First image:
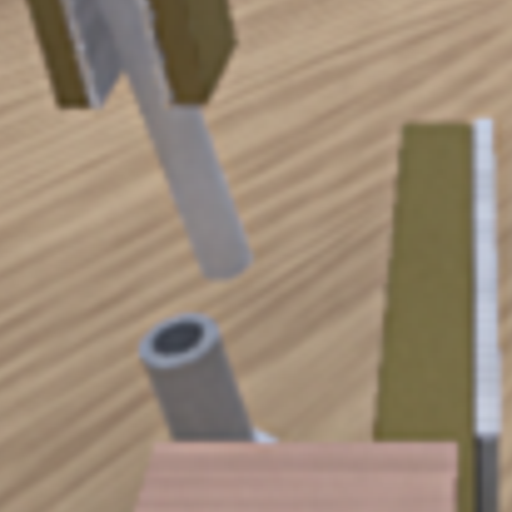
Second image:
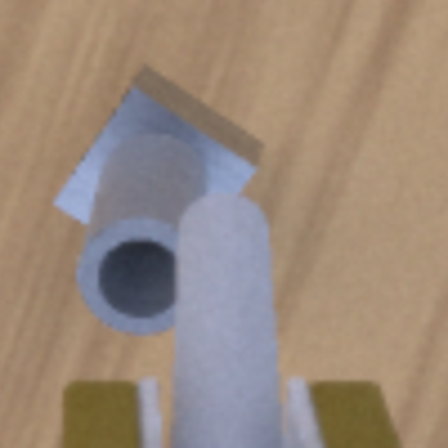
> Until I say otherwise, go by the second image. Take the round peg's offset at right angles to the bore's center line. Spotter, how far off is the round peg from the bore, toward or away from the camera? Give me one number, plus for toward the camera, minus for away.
+9.2 mm
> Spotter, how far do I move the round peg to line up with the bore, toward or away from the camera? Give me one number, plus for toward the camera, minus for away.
-9.2 mm
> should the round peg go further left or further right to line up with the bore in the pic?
further left
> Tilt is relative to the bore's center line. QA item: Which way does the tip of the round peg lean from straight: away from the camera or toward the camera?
The tip leans 6° toward the camera.
